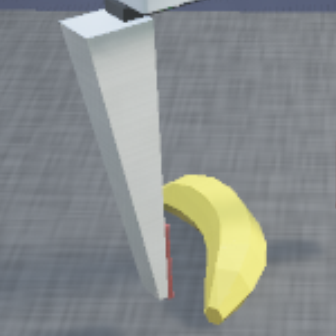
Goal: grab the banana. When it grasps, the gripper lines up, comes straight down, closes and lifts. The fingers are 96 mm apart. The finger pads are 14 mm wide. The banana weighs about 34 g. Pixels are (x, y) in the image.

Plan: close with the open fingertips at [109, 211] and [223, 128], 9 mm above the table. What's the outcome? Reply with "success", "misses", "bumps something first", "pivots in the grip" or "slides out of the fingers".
misses
